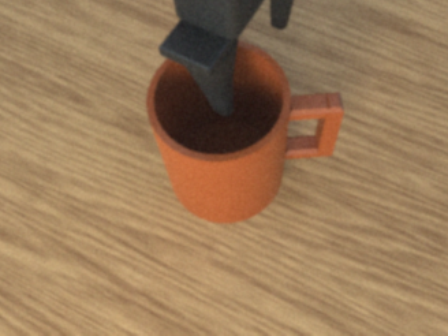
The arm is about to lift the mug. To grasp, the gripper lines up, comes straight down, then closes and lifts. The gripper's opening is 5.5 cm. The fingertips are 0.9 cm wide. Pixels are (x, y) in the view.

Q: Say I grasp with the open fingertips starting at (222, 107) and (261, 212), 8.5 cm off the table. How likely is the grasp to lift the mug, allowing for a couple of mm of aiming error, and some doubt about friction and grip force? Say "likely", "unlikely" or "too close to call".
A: too close to call
